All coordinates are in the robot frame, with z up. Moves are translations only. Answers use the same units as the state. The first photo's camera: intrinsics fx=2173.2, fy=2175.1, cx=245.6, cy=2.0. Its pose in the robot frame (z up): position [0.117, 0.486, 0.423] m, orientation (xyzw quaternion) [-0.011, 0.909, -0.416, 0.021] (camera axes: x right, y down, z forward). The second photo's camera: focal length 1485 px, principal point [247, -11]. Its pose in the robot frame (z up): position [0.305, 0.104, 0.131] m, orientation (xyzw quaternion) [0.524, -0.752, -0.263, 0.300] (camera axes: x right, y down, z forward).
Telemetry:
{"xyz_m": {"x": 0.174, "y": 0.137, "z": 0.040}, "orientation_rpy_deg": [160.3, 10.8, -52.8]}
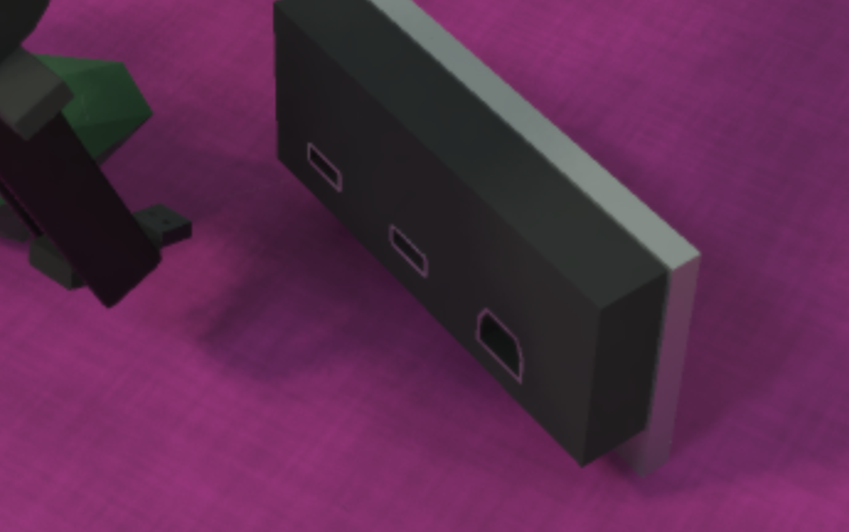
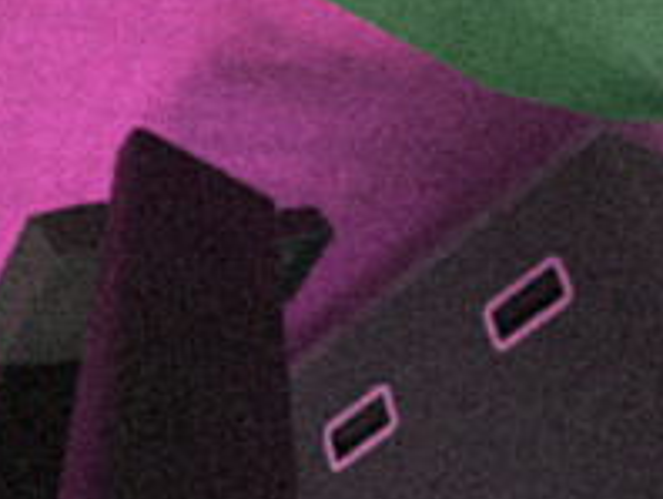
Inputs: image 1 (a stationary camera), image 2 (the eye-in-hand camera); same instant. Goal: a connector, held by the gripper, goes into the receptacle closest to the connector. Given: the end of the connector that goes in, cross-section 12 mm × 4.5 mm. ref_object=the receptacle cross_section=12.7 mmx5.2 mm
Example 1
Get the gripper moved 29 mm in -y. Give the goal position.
{"x": 0.174, "y": 0.108, "z": 0.040}
